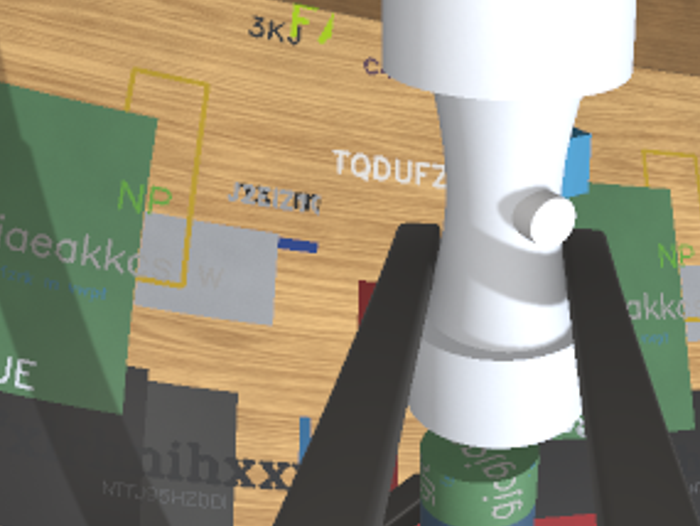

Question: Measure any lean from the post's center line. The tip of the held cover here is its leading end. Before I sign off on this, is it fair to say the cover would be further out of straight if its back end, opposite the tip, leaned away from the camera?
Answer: No
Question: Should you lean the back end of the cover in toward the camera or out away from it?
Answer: away
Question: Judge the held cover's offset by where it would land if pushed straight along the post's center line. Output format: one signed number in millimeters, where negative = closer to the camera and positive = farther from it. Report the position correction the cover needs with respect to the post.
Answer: -2.7
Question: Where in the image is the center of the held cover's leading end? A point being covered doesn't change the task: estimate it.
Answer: (495, 395)
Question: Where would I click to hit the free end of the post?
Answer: (479, 447)
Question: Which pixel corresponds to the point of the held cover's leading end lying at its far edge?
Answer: (496, 349)
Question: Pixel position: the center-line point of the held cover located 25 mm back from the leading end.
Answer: (500, 260)
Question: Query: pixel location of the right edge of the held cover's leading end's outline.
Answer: (585, 396)
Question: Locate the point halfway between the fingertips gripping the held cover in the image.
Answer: (501, 239)
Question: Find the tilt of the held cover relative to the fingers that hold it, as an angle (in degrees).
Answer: 88 degrees
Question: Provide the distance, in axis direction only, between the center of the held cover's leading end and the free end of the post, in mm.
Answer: 8.8 mm
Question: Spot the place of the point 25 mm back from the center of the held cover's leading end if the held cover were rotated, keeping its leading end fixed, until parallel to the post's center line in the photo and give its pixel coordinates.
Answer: (501, 257)
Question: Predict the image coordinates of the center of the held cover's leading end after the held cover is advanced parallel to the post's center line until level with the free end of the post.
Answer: (494, 438)
